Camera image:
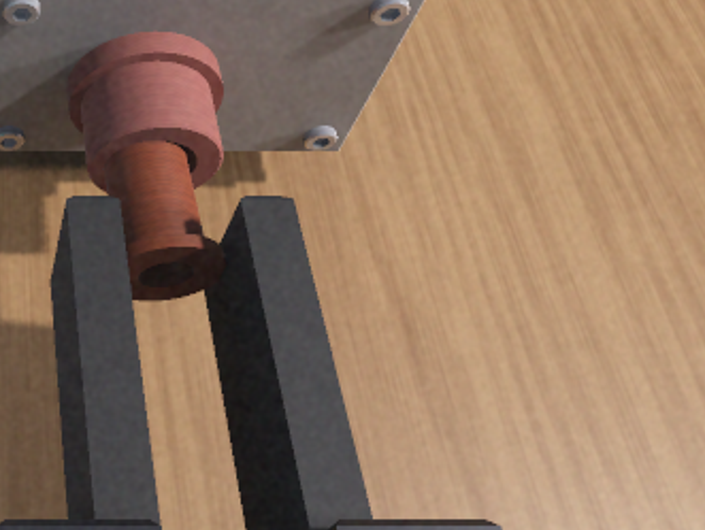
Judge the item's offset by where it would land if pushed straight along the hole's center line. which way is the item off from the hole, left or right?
left
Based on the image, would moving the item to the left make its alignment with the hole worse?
Yes
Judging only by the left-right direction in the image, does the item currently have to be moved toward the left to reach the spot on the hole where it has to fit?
No
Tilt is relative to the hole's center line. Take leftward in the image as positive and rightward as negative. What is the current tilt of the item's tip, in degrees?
2.0°
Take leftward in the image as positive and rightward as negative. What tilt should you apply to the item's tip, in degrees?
-2.0°
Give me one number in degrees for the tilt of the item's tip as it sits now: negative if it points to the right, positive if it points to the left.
+2.0°
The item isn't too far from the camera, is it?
No, it isn't.
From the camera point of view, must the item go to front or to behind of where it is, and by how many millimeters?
To behind, 3 mm
